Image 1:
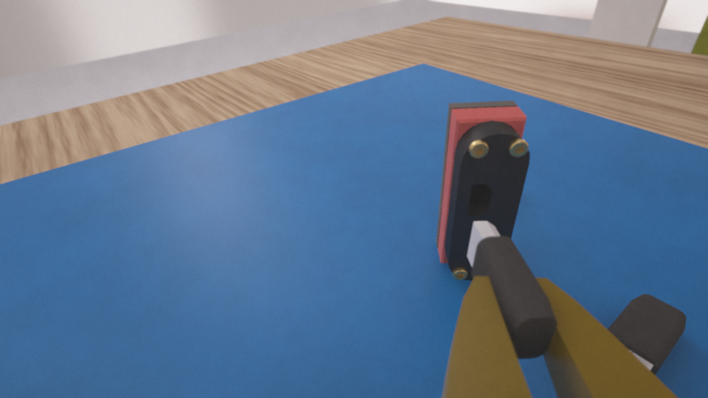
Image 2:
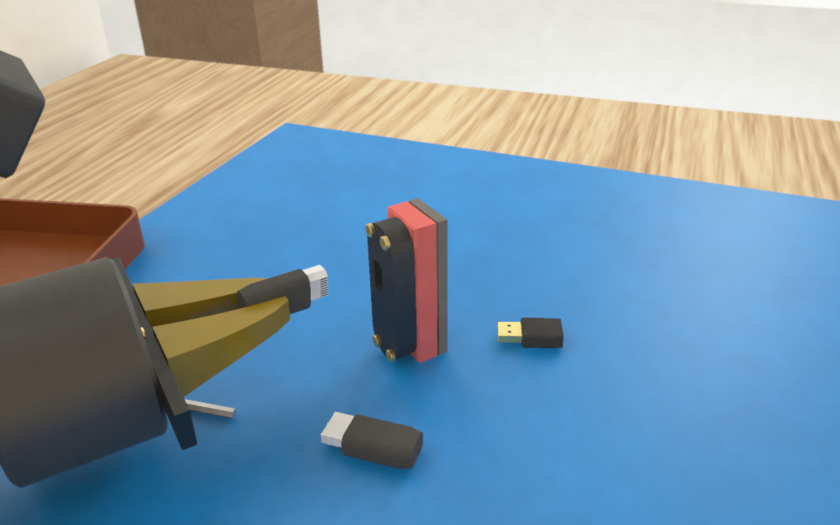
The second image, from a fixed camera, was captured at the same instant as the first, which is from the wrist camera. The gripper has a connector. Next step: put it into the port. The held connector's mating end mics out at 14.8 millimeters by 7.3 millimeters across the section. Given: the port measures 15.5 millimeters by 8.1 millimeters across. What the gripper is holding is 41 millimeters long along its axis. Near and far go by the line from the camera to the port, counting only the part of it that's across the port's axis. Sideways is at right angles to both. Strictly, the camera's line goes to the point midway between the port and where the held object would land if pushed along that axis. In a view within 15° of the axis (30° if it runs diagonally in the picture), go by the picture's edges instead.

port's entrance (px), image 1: (480, 200)
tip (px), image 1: (480, 238)
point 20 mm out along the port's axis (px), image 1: (493, 233)
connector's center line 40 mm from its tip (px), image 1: (531, 337)
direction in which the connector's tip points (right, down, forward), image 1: [-0.05, -0.54, 0.84]
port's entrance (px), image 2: (378, 276)
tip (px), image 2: (324, 281)
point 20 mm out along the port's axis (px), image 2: (340, 288)
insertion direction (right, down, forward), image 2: [0.86, -0.28, 0.44]
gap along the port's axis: 24.9 mm
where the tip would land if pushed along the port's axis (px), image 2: (372, 266)
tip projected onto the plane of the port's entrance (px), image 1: (465, 196)
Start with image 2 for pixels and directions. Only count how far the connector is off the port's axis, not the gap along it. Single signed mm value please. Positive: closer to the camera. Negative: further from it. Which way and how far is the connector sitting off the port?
-3.6
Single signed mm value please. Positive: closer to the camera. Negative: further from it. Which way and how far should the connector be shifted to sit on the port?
3.6
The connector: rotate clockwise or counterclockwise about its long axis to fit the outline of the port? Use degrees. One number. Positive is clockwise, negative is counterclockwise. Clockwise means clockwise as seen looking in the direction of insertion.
-2
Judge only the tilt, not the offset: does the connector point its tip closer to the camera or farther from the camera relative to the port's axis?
farther
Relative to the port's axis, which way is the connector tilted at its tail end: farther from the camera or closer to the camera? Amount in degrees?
closer, 5°
